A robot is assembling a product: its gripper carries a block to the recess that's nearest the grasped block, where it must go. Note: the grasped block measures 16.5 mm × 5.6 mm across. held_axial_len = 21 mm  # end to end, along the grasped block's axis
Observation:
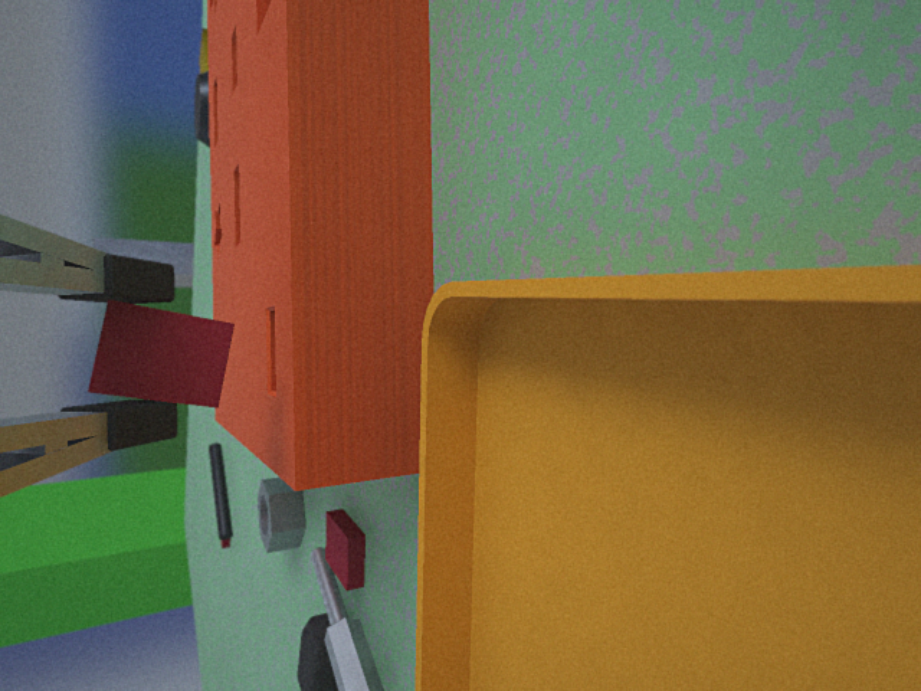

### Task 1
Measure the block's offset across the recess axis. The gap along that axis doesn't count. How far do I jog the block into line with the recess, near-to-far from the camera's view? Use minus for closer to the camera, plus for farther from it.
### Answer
+15 mm

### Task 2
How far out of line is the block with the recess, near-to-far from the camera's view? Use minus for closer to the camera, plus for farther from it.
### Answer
-15 mm

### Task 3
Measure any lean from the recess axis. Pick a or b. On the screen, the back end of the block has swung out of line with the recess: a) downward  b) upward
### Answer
b

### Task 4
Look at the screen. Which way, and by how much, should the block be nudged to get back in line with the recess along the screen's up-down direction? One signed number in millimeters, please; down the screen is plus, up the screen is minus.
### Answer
-3 mm

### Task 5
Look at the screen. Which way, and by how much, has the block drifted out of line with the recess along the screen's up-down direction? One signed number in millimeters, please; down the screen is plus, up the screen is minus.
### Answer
+3 mm
